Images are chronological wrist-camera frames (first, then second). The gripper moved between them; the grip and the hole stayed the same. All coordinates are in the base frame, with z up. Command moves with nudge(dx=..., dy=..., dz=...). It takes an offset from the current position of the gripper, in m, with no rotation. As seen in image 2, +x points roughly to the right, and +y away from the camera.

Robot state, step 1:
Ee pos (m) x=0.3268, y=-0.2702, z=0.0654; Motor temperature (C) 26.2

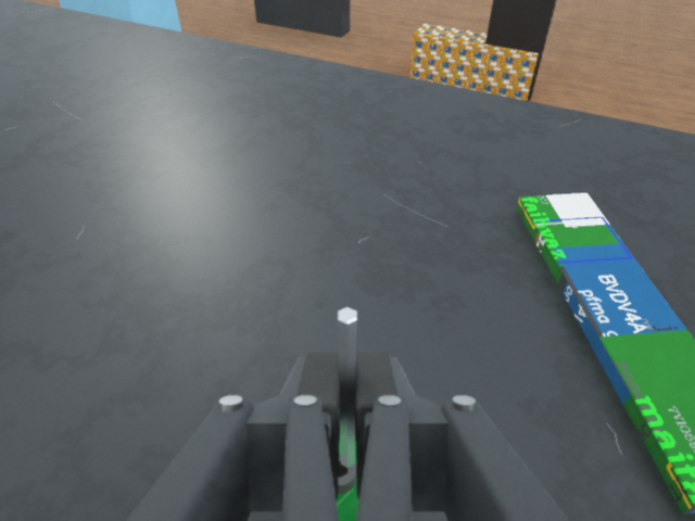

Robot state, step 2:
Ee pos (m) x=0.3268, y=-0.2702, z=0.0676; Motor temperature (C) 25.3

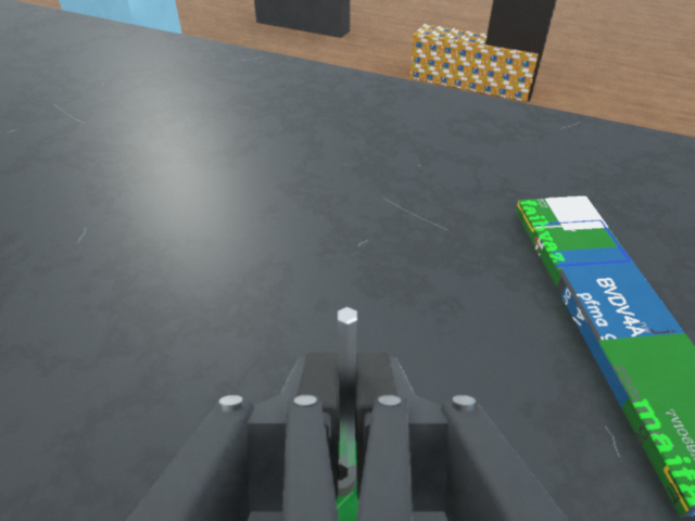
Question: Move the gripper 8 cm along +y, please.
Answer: nudge(dx=0.0000, dy=0.0800, dz=0.0000)
